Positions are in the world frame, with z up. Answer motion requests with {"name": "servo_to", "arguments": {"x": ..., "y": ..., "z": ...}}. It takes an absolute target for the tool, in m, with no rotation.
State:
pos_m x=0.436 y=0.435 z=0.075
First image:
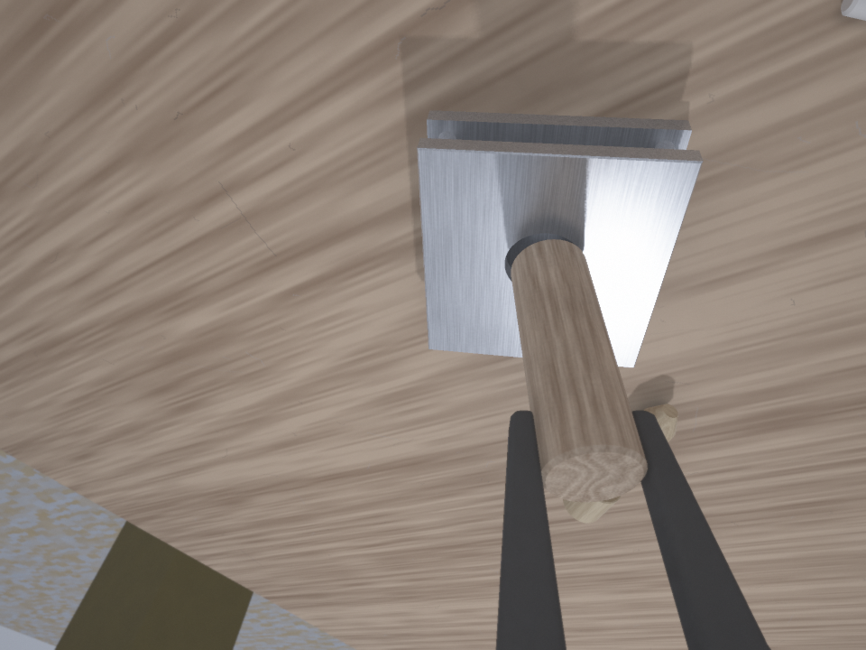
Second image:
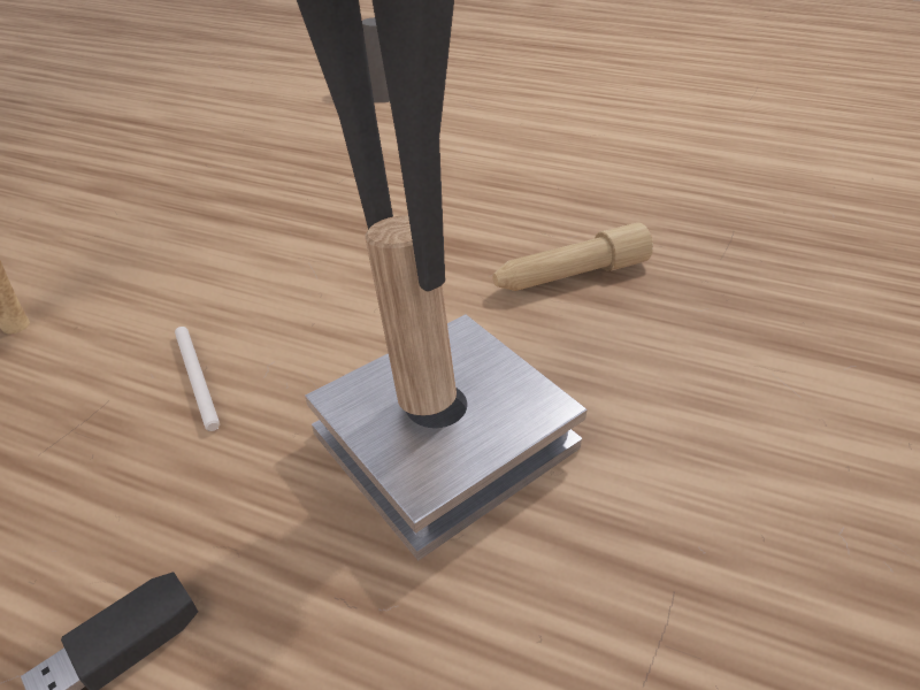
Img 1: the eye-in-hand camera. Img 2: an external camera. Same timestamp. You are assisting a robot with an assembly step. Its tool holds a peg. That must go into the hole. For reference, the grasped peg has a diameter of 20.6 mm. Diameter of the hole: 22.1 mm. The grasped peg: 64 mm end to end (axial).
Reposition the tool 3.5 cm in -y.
{"name": "servo_to", "arguments": {"x": 0.436, "y": 0.400, "z": 0.075}}
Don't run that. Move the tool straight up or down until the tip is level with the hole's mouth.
{"name": "servo_to", "arguments": {"x": 0.436, "y": 0.435, "z": 0.070}}
